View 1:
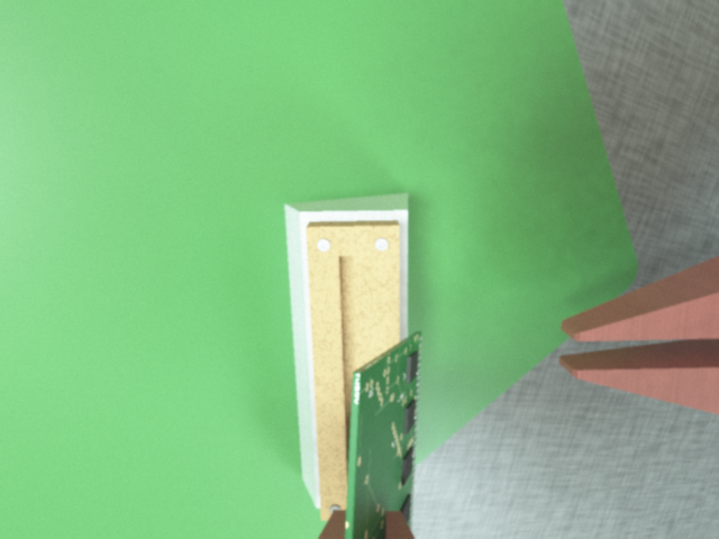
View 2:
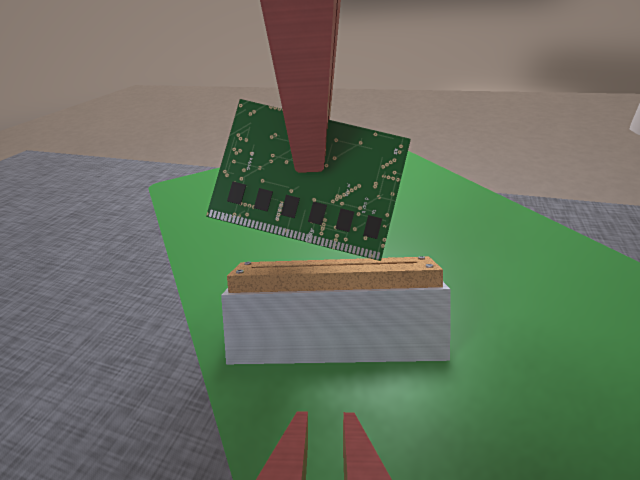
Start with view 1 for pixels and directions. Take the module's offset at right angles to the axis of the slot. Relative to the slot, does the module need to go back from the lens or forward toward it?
Forward toward the lens, 19.5 mm.

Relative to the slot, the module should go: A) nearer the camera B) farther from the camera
A

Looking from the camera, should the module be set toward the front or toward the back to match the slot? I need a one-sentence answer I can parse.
It should be set toward the front.

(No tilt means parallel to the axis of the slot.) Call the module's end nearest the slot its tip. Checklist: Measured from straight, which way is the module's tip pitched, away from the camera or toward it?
The tip is pitched 16.9° away from the camera.

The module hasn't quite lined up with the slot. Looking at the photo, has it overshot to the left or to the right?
It has overshot to the right.

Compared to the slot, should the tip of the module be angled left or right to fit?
Left.
